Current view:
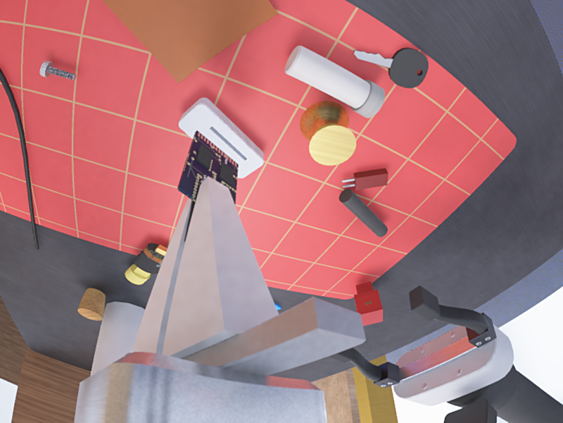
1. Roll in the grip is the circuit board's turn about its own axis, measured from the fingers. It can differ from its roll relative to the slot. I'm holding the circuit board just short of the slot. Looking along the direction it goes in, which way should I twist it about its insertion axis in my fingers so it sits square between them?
Counterclockwise
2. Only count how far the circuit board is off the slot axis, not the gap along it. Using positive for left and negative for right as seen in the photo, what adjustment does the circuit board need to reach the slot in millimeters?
-5.9 mm
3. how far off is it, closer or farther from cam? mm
closer, 8.2 mm
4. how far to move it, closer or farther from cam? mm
farther, 8.2 mm
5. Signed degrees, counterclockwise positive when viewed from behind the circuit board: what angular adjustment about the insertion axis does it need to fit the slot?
-2.3
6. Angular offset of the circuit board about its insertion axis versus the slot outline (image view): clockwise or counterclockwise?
counterclockwise
